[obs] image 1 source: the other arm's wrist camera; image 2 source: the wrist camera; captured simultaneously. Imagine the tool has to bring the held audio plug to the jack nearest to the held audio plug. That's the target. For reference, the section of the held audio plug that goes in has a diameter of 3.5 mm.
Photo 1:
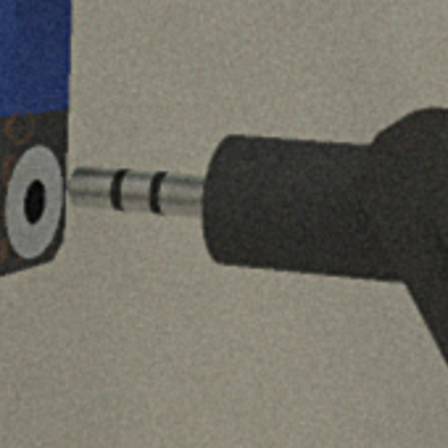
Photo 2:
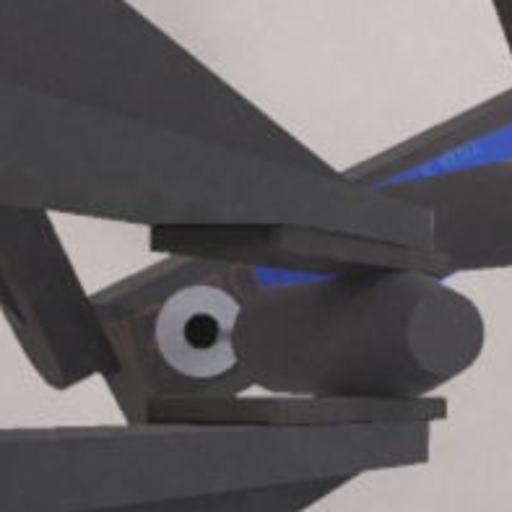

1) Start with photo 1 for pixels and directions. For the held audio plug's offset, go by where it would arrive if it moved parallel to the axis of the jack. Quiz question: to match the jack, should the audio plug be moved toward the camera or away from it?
Toward it
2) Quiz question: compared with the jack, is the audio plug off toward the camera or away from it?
Away from it
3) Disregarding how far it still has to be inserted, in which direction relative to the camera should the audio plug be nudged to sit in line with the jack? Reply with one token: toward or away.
toward
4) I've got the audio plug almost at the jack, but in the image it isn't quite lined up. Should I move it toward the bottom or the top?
bottom
